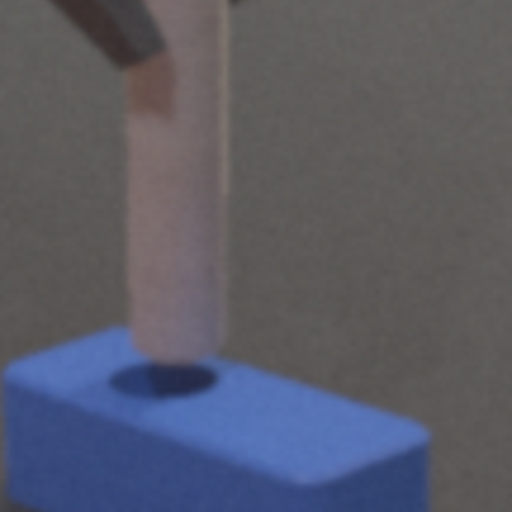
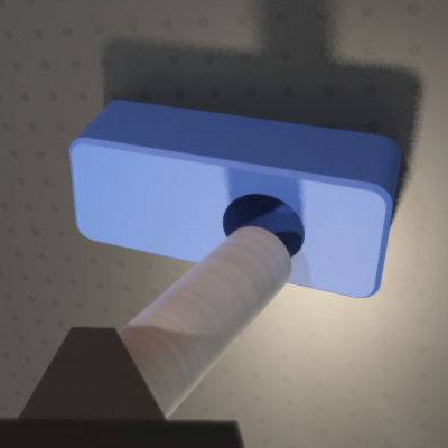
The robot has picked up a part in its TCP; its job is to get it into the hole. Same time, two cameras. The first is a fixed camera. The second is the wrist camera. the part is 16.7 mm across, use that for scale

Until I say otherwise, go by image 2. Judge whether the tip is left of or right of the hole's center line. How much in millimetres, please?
1.5 mm right
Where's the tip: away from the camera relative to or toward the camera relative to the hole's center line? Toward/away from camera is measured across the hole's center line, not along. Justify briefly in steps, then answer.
Image 2: tip at (257, 259), hole at (262, 229)
Image 1: tip at (177, 336), hole at (163, 379)
Let g be the gap along the axis, d the offset away from image 2's camera, and s the offset to the right in image 2
s ≈ 1.5 mm
In image 2 it looks 7.1 mm out along the axis: 0.6 g + 0.8 d - 0.01 s = 7.1
In image 1 it looks 7.5 mm out along the axis: 0.94 g + 0.16 d + 0.31 s = 7.5
Solving: g = 6.8 mm, d = 3.8 mm
Answer: Away
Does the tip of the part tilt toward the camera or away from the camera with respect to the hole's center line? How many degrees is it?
6° away
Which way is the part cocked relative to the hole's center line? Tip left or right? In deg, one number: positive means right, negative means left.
13
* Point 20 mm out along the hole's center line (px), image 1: (160, 270)
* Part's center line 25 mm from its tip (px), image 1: (177, 213)
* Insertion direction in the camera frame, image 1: [0.05, 0.93, 0.37]
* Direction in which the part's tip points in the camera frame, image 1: [0.05, 0.81, 0.59]
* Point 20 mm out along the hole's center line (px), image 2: (241, 280)
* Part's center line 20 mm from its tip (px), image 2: (218, 298)
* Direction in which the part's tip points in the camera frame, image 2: [0.58, -0.28, 0.77]
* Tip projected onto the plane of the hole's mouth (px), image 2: (264, 243)
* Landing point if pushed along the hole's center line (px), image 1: (178, 373)
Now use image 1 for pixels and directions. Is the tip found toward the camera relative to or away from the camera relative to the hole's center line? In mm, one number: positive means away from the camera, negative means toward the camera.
3.1
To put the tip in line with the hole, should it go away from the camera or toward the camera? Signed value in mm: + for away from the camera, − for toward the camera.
-3.1
